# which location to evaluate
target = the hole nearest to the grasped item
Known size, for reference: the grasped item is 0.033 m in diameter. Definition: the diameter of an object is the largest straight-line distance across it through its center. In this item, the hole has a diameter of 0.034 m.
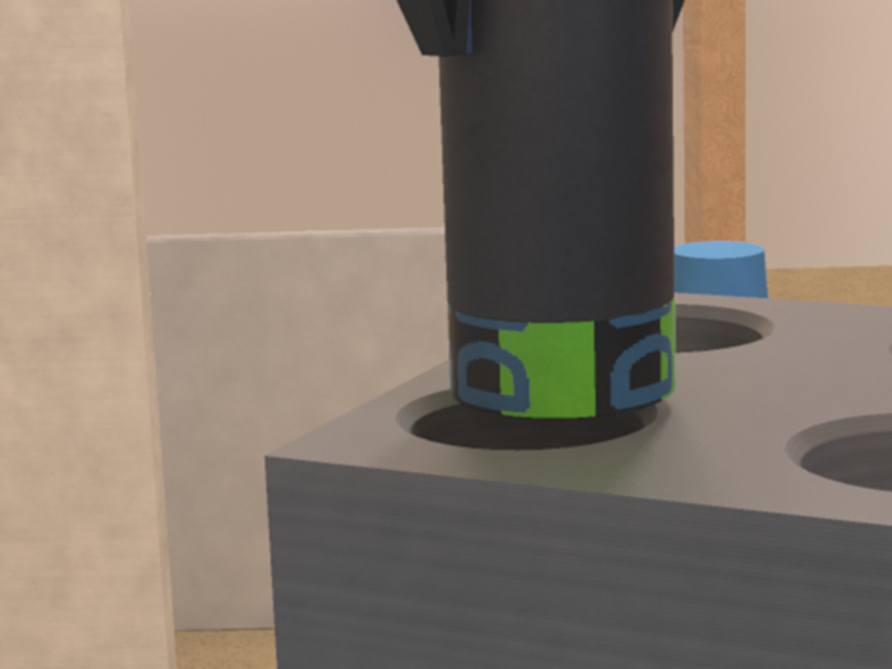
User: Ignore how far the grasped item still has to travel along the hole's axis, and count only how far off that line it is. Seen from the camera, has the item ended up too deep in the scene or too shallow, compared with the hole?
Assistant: Too deep
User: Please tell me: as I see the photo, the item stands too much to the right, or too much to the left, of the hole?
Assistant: Too much to the right
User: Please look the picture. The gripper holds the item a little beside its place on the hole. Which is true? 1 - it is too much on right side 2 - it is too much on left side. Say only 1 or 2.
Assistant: 1
